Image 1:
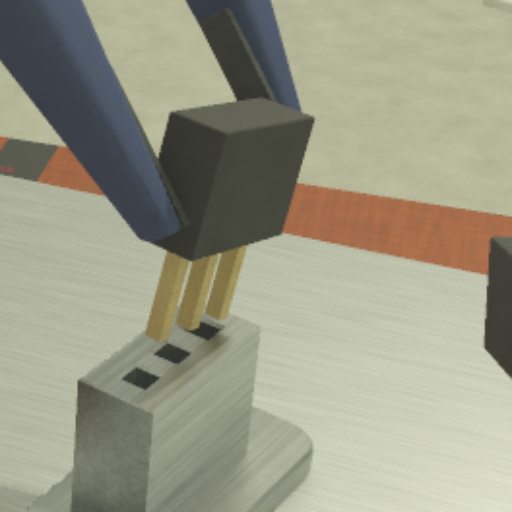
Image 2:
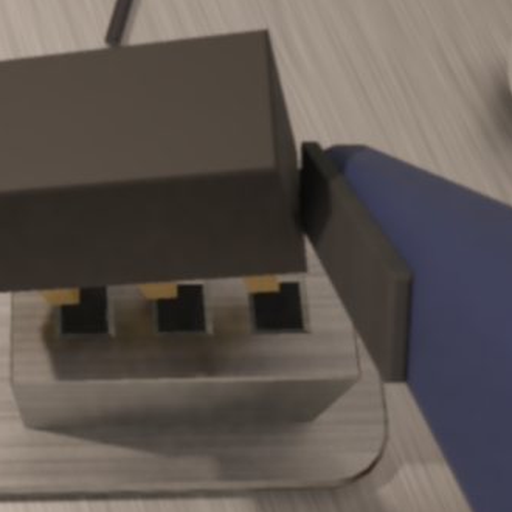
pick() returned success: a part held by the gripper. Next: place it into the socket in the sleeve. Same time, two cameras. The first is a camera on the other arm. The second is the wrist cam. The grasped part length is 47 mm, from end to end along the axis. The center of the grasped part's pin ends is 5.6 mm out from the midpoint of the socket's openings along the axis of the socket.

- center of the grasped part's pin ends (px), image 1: (186, 325)
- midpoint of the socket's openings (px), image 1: (172, 350)
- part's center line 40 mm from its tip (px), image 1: (236, 147)
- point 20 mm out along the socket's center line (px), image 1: (179, 268)
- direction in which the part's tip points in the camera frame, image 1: [-0.21, 0.94, 0.28]
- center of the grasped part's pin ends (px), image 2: (161, 283)
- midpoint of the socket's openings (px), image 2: (181, 306)
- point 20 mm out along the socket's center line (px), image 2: (194, 261)
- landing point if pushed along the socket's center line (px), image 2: (159, 294)
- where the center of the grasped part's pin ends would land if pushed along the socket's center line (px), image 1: (184, 348)

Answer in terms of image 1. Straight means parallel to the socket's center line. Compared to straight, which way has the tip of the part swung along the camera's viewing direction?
Toward the camera

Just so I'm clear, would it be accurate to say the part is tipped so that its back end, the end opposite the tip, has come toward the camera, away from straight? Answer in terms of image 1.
No

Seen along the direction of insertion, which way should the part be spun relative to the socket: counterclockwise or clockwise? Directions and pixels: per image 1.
It should be spun counterclockwise.

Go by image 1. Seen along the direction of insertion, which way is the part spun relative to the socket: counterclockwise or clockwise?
It's spun clockwise.

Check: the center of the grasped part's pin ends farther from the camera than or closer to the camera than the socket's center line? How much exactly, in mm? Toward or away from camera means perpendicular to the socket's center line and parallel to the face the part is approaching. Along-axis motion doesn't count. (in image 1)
farther, 1.6 mm

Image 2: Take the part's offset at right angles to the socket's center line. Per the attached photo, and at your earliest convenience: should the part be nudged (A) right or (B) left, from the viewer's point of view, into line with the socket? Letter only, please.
A
